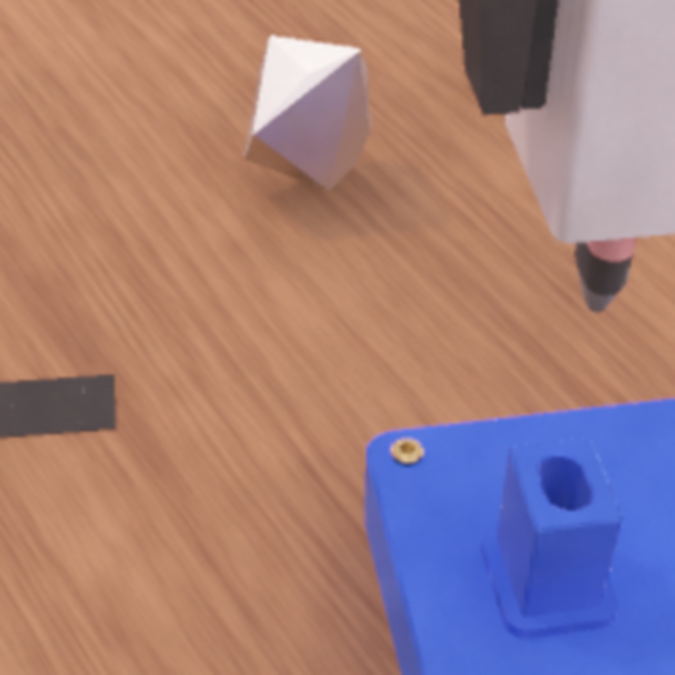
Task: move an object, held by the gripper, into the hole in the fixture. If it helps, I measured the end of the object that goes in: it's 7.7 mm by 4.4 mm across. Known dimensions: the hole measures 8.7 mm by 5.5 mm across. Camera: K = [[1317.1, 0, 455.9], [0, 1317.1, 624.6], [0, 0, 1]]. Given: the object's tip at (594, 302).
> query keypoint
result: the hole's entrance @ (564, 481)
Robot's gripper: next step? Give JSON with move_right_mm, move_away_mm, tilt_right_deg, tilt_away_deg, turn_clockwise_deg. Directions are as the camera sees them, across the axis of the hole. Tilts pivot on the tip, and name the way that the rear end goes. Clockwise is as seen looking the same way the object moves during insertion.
{"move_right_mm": 0.4, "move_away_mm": 0.2, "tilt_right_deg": 0, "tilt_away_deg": 0, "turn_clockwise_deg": 0}

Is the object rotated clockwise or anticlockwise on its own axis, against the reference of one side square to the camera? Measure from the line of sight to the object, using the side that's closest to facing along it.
Anticlockwise
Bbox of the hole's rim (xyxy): [538, 454, 592, 508]
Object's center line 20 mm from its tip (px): (627, 122)
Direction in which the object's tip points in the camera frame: [-0.06, 0.60, 0.80]
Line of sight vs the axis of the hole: 44 deg
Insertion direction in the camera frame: [-0.06, 0.60, 0.80]
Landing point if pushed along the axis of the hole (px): (561, 481)
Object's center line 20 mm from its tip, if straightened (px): (627, 122)
